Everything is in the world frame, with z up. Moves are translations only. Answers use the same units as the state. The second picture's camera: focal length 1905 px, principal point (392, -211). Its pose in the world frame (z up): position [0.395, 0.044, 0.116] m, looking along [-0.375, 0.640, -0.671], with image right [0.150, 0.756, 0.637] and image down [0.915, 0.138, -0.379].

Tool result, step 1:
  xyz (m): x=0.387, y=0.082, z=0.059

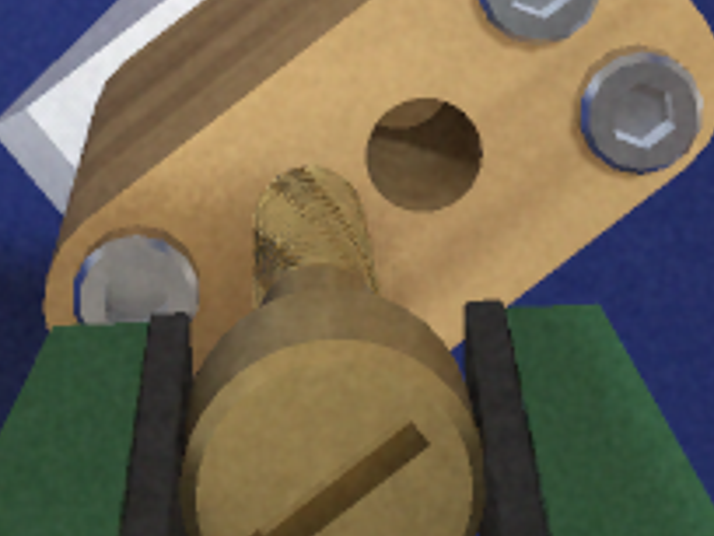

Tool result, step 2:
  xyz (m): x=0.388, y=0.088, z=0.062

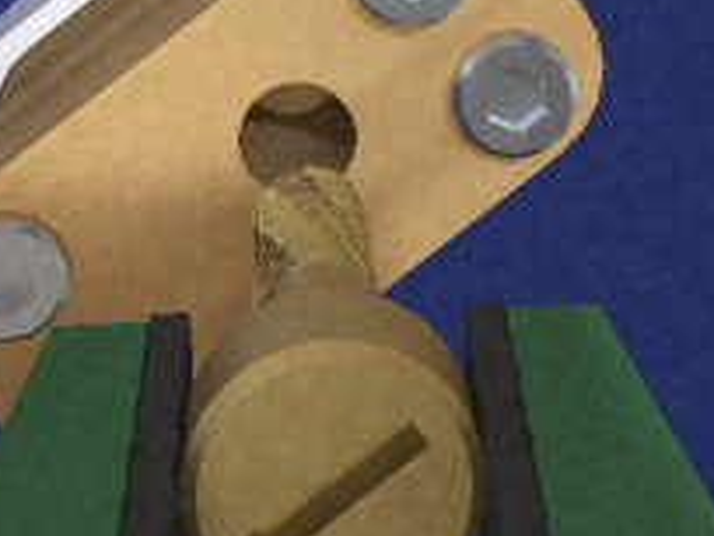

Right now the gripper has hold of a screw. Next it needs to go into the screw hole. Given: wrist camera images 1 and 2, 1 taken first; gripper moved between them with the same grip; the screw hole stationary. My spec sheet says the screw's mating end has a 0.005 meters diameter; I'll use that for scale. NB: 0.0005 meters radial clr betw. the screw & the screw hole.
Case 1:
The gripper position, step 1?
x=0.387, y=0.082, z=0.059
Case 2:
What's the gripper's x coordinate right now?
0.388 m
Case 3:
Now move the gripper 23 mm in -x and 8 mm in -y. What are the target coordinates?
x=0.365, y=0.080, z=0.062
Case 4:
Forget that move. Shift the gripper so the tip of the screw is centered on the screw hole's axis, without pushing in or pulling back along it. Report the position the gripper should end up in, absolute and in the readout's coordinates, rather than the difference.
x=0.388, y=0.088, z=0.062
